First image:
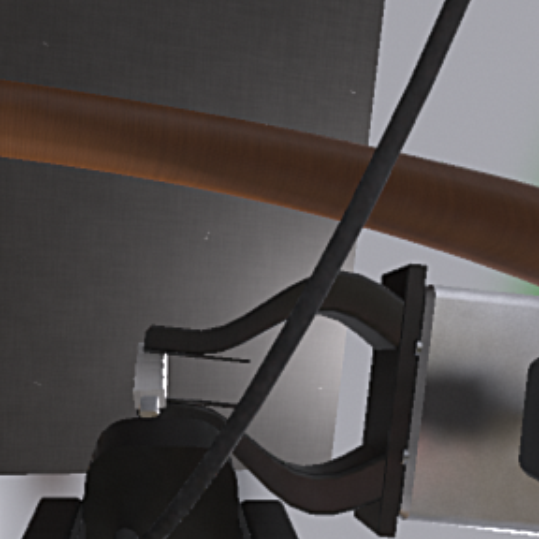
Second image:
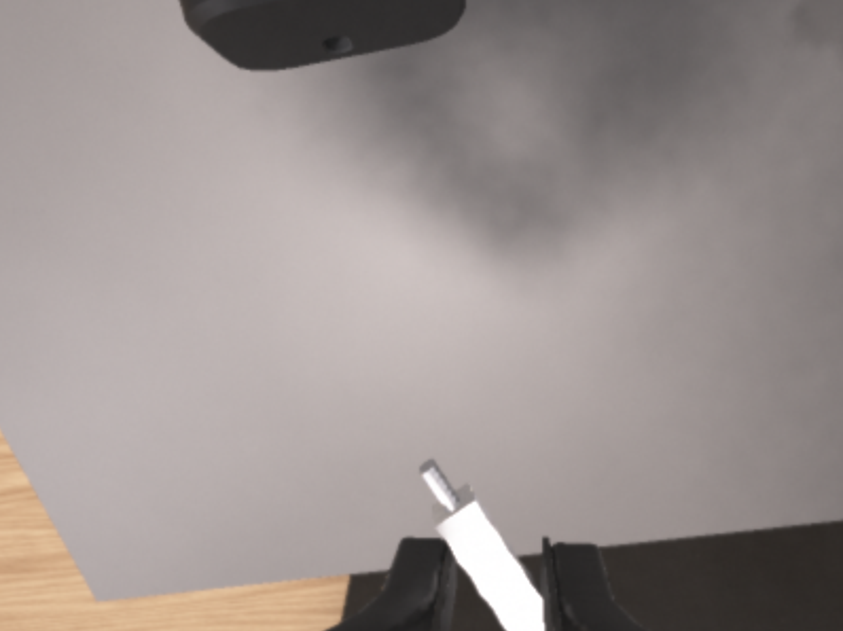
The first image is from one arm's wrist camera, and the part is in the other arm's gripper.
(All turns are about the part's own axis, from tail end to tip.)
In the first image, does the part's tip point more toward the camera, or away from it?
toward

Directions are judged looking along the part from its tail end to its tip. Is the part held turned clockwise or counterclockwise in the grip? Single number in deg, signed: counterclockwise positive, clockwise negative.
-11
